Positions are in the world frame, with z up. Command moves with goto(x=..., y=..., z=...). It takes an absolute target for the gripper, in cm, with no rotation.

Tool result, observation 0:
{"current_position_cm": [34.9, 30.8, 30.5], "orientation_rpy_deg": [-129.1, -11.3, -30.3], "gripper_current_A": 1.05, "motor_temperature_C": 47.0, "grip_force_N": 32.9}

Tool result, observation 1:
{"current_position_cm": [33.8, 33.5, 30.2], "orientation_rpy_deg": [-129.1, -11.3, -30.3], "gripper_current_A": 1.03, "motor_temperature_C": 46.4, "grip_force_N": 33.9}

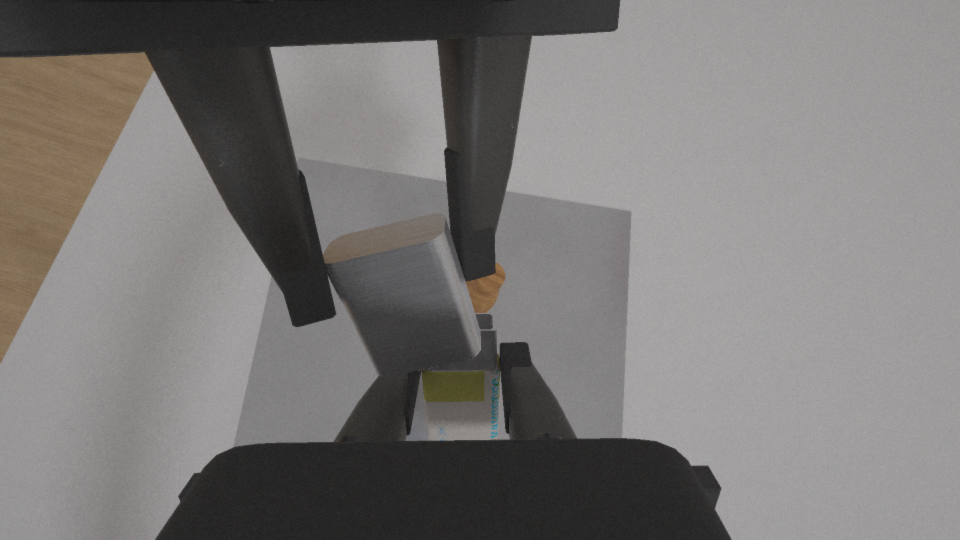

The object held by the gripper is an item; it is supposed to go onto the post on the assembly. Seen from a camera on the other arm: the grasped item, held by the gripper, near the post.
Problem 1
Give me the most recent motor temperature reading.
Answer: 46.4 C

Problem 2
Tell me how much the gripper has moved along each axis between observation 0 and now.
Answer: [-1.1, 2.7, -0.3]

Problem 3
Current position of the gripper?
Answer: [33.8, 33.5, 30.2]
